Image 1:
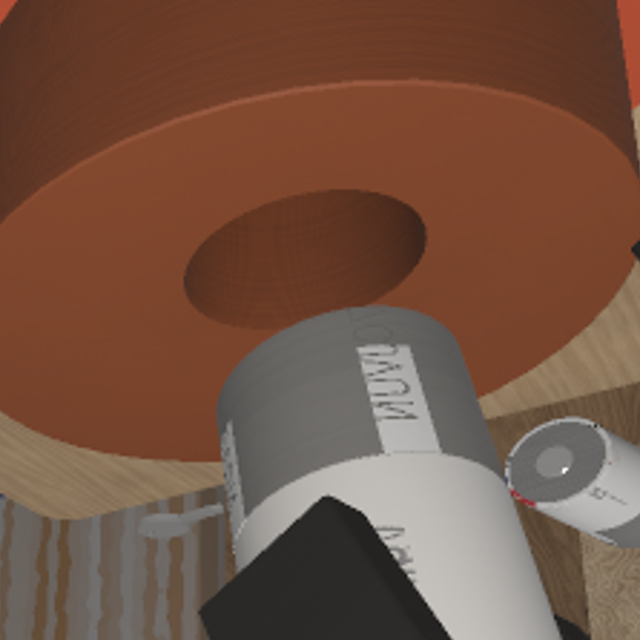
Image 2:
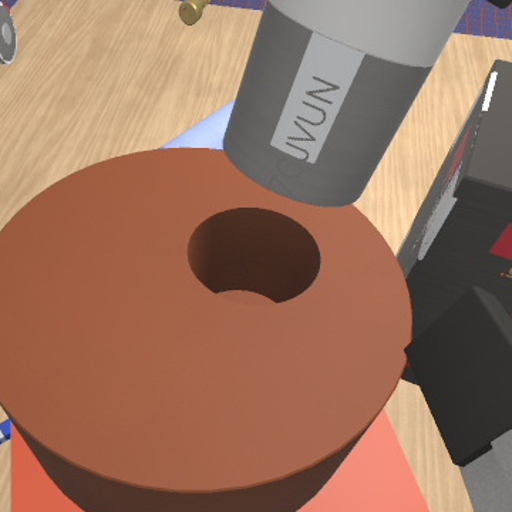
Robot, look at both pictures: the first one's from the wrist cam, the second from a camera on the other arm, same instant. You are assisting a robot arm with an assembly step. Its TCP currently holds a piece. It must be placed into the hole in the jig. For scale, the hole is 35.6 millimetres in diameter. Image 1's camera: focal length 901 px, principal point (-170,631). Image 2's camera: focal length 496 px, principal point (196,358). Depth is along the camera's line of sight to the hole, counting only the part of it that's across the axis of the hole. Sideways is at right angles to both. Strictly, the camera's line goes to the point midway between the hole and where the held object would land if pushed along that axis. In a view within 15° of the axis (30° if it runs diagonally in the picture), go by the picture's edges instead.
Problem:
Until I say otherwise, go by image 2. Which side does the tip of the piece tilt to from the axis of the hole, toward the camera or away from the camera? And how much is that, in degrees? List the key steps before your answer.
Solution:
If it were straight, the piece would be seen about 55° from end-on
It's seen about 68° from end-on
Its rear end leans 68 - 55 = 13° away from the camera, so its tip points toward the camera
Answer: toward, 13°

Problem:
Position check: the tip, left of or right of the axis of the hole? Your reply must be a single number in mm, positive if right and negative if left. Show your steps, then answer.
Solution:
Tip at (292,165), hole at (253,252)
Gap along the axis ≈ 26.2 mm
Pushed straight in, it lands at (274,250)
Its miss has a component of 19.4 px right
Scale that way ≈ 3.76 px/mm
Offset = 19.4 / 3.76 = 5.2 mm
Answer: +5.2

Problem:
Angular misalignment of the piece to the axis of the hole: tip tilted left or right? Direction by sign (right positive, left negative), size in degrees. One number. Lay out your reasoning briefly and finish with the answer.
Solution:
Tip at (292,165)
30 mm back along its center line: (358,11)
If it were straight, that would be at (324,15)
The difference has a component of 34.2 px right
At about 5.74 px/mm, that's 34.2 / 5.74 = 6.0 mm
Its rear end leans asin(6.0 / 30) = 12° that way, so its tip points left
Answer: -12

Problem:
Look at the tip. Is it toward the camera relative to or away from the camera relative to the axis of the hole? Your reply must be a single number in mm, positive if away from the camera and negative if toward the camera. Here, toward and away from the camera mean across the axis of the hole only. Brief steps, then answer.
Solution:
Image 2: tip at (292,165), hole at (253,252)
Image 1: tip at (332,394), hole at (298,267)
Let g be the gap along the axis, d the offset away from image 2's camera, and s the offset to the right in image 2
s ≈ 5.2 mm
In image 2 it looks 20.0 mm out along the axis: 0.71 g + 0.71 d - 0.02 s = 20.0
In image 1 it looks 19.1 mm out along the axis: 0.82 g - 0.54 d - 0.2 s = 19.1
Solving: g = 26.1 mm, d = 2.3 mm
Answer: +2.3

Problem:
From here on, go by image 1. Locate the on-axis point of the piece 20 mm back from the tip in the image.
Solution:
(355,494)

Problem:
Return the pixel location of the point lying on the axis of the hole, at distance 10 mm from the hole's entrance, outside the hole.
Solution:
(300,320)

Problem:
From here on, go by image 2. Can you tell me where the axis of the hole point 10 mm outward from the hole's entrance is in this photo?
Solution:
(258,224)

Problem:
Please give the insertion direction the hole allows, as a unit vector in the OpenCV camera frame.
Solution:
[-0.02, 0.54, 0.84]

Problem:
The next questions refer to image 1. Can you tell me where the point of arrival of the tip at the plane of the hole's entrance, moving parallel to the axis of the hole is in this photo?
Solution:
(326,247)

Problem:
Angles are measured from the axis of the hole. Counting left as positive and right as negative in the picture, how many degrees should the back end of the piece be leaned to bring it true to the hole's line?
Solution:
7°

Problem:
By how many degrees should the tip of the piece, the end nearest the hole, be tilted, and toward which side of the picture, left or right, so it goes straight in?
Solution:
7° to the right
